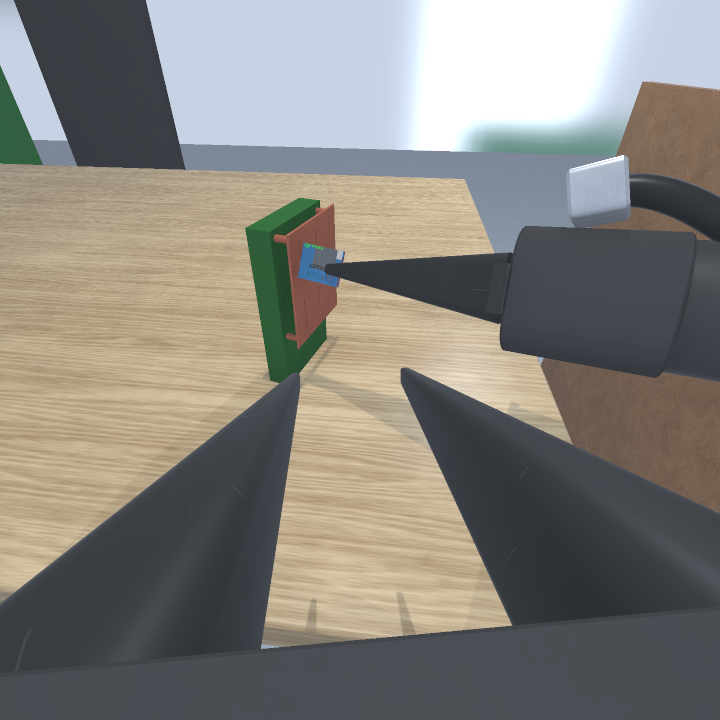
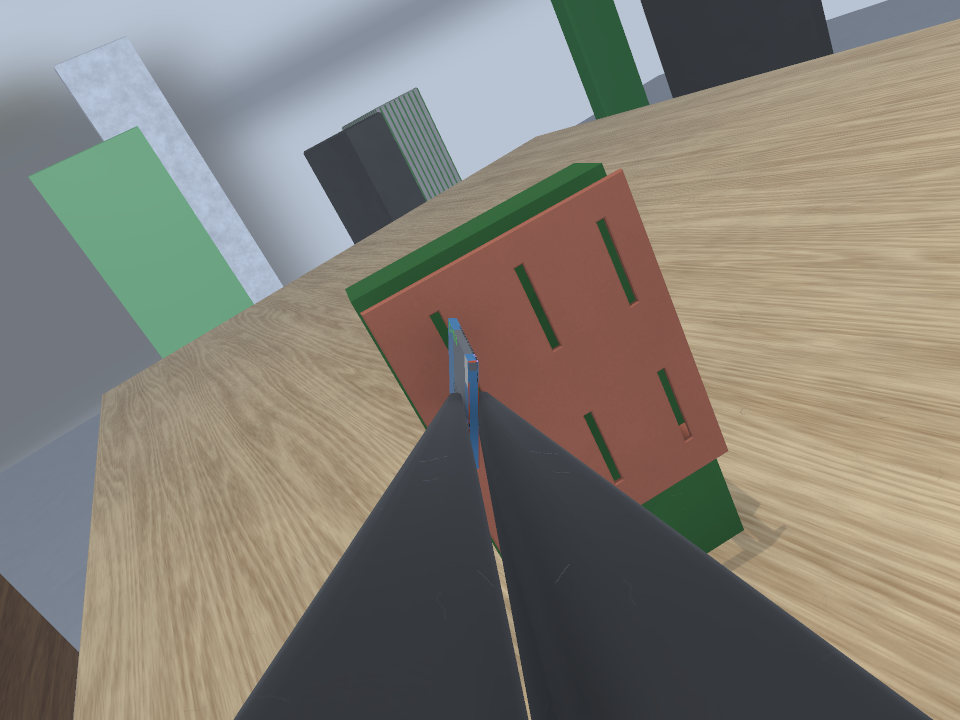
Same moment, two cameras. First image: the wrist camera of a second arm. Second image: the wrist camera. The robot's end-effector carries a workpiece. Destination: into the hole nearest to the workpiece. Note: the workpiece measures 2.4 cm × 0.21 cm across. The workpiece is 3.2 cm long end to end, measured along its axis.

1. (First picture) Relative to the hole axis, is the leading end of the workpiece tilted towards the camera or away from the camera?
away
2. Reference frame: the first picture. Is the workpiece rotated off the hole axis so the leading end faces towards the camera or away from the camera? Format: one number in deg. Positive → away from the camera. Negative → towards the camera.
6
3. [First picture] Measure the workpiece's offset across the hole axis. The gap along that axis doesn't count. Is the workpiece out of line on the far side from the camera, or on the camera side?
On the camera side, 1 mm.
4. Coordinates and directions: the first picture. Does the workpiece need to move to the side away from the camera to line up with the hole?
Yes
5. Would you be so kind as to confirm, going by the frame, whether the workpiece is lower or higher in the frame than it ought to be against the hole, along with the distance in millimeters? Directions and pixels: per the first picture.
Lower, 2 mm
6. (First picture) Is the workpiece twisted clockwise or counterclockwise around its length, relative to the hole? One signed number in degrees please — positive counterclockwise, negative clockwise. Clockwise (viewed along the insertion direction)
-25
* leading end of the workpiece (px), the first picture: (301, 260)
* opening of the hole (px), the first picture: (301, 257)
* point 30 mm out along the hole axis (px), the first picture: (340, 264)
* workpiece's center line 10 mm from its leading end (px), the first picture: (313, 263)
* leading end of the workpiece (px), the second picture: (453, 364)
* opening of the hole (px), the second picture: (456, 355)
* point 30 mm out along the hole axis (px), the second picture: (490, 395)
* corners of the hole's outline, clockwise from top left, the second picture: (429, 316), (438, 311), (482, 392), (473, 397)
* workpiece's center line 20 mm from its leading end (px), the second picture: (465, 394)
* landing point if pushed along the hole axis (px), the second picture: (452, 363)
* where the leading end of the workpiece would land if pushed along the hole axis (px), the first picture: (300, 260)
